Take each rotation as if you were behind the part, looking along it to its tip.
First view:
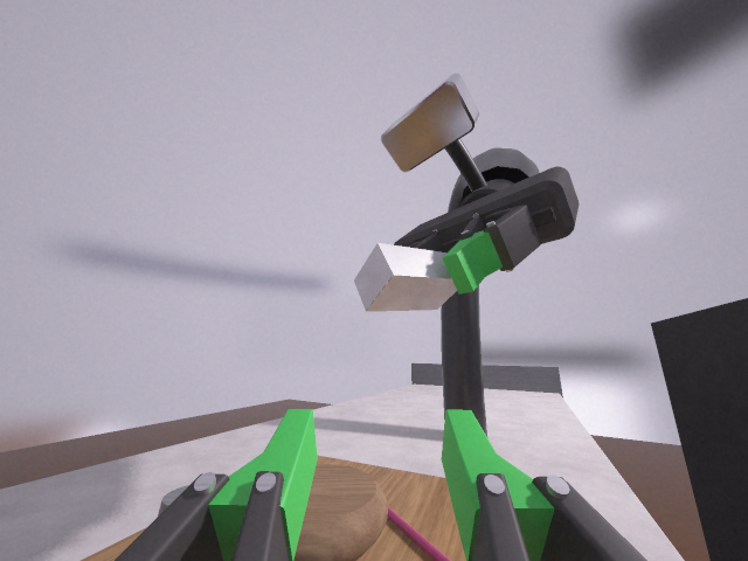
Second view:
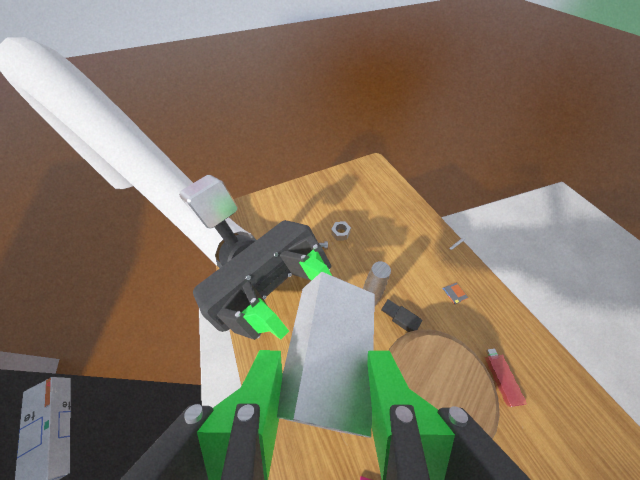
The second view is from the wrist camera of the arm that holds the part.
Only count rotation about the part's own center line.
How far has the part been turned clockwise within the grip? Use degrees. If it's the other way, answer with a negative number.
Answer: 28.0
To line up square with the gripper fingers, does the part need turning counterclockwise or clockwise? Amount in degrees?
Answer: counterclockwise, 28.0°
